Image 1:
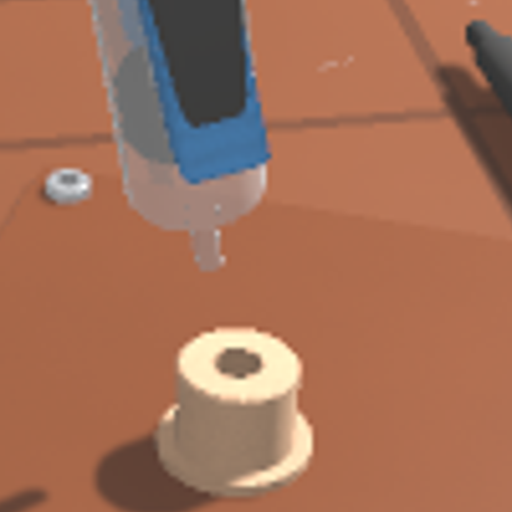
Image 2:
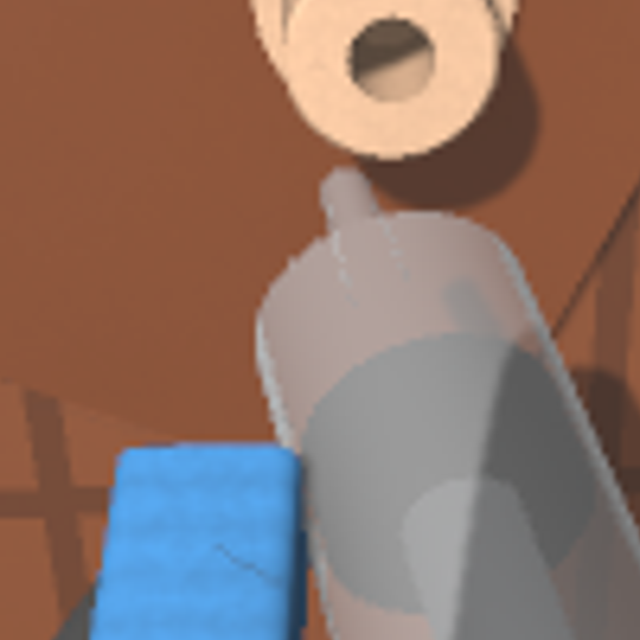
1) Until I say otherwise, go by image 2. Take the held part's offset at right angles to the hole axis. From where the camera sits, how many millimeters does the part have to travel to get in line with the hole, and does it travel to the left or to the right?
3.5 mm, to the right
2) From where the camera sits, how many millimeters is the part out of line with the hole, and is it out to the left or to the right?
3.5 mm, to the left
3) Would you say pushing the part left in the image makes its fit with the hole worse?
Yes
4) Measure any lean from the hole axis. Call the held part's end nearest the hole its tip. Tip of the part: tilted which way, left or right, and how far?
10° to the left
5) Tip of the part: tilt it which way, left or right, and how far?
10° to the right
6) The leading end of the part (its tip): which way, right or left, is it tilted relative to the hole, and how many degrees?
Left, 10°
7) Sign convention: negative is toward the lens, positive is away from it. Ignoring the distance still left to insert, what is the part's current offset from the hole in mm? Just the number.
2.8
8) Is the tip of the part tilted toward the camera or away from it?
toward
